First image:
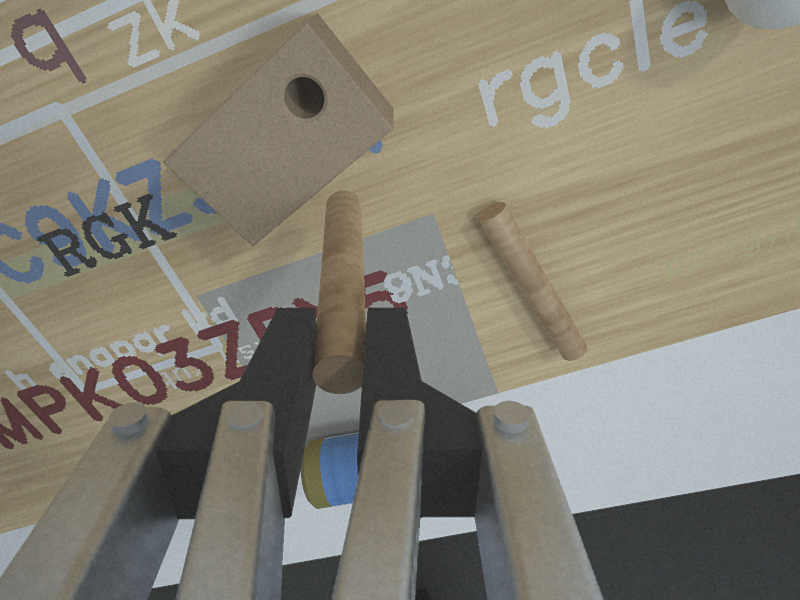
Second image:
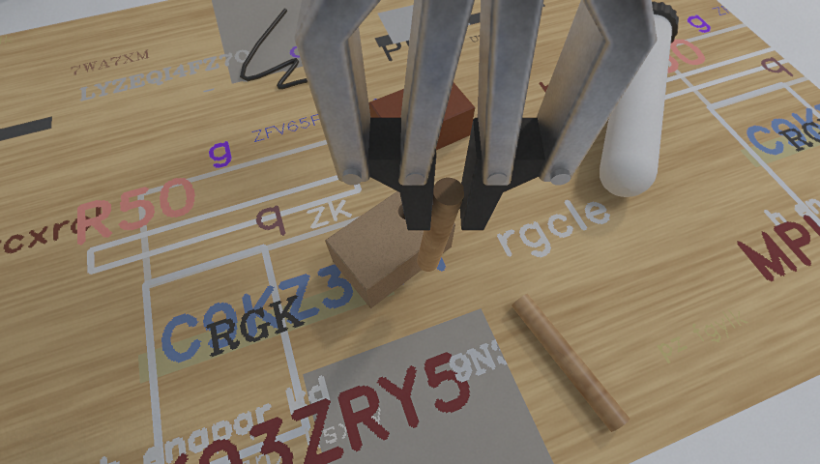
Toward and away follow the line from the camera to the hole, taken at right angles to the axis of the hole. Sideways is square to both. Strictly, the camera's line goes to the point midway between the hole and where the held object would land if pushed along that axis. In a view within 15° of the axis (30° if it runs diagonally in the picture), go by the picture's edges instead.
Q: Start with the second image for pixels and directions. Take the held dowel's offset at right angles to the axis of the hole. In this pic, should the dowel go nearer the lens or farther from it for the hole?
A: Farther
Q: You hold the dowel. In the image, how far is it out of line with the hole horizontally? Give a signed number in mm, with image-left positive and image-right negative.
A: -9.3 mm
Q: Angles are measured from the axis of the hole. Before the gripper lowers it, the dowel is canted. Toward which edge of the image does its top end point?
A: Right
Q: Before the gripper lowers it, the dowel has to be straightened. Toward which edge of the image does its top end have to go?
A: Left
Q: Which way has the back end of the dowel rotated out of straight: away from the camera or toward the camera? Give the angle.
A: Toward the camera, 5°
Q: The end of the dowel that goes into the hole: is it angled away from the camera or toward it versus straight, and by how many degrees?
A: Away from the camera, 5°
